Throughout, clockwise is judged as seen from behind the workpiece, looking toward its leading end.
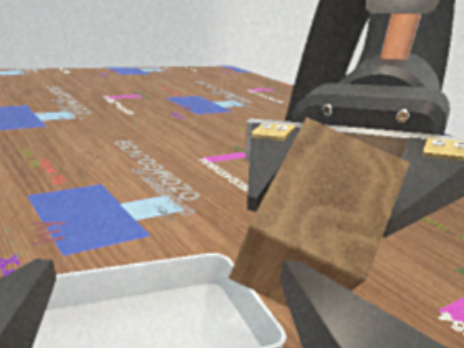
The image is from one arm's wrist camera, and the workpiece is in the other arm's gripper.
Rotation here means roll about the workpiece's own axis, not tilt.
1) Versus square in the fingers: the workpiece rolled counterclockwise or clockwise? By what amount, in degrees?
20 deg counterclockwise
